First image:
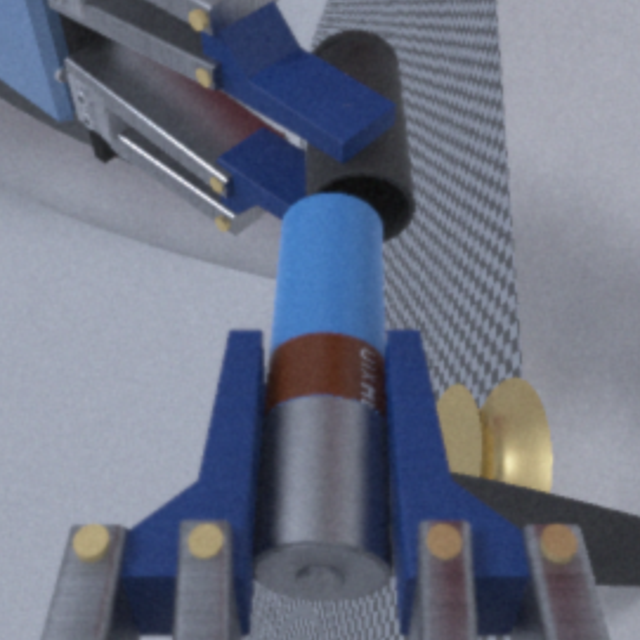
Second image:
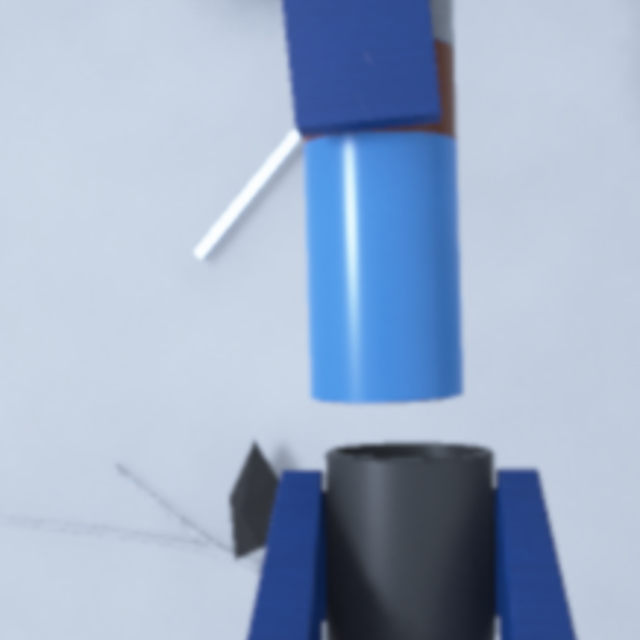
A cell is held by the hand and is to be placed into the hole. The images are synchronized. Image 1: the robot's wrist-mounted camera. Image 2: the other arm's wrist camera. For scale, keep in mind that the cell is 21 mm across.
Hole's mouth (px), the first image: (360, 211)
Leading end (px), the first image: (331, 228)
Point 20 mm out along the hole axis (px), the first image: (363, 283)
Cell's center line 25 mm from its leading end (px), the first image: (328, 325)
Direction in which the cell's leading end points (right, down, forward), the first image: [0.04, -0.67, 0.74]
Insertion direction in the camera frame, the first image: [0.00, -0.69, 0.73]
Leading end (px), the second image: (387, 397)
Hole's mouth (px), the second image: (409, 449)
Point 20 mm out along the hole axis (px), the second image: (408, 309)
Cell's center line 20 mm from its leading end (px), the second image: (383, 250)
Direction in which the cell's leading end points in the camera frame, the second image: [0.03, 1.00, 0.00]
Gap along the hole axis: 7.7 mm
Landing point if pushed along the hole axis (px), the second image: (387, 454)
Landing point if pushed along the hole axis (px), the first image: (331, 201)

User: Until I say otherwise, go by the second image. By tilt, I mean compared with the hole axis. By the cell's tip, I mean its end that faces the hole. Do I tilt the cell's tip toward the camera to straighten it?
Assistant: Yes.

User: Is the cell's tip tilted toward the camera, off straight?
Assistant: No.

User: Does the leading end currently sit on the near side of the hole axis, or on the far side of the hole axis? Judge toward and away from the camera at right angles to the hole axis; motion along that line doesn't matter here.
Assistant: Near side

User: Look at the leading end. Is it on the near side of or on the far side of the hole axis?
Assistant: Near side

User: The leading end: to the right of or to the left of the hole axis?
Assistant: Left

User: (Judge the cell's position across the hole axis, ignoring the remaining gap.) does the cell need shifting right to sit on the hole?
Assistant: yes
